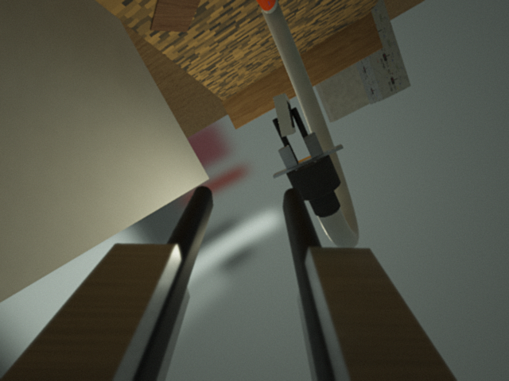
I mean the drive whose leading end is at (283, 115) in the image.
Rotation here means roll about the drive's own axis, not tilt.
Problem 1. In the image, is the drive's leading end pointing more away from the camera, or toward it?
Toward
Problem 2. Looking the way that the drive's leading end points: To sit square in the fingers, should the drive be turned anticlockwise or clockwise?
Clockwise
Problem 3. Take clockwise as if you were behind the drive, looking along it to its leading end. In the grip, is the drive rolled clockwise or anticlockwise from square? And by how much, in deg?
Anticlockwise, 12 degrees
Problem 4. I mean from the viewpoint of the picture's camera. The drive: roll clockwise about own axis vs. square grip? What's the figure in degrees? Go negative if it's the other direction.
12
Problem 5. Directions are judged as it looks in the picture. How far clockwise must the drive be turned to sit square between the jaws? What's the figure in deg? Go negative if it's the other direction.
-12
